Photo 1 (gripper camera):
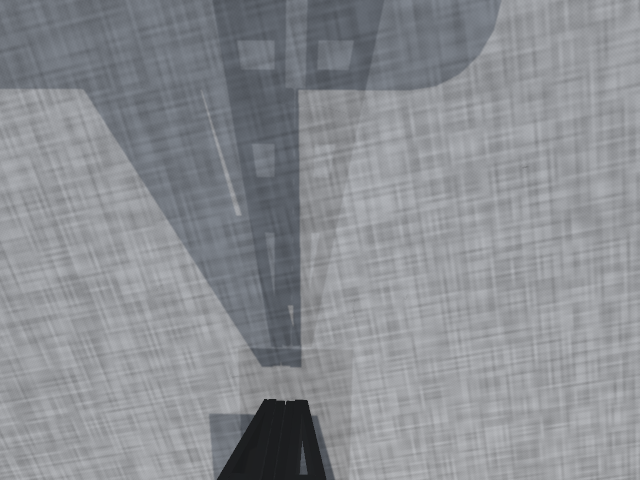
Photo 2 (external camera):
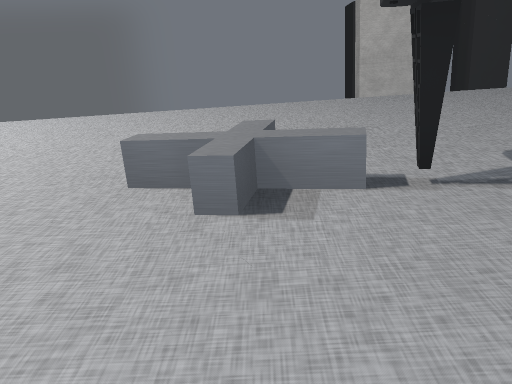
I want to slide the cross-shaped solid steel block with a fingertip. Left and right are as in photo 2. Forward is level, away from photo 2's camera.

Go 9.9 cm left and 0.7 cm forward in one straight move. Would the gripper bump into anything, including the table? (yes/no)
yes
